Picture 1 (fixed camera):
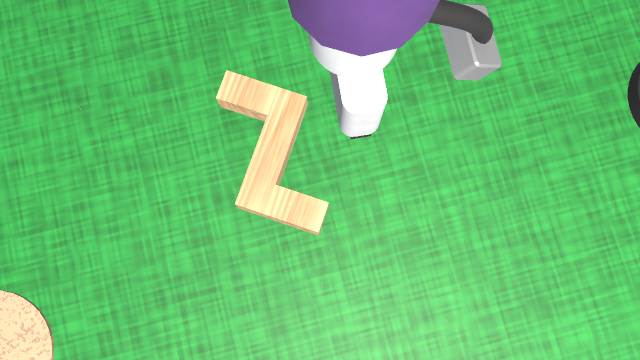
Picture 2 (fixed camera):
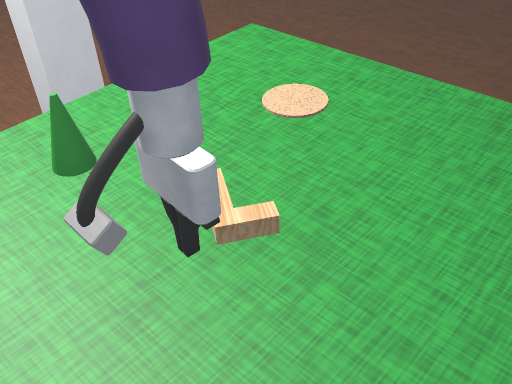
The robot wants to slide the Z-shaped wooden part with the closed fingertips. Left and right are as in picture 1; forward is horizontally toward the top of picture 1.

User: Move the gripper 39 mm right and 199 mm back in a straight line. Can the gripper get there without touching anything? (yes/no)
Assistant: no
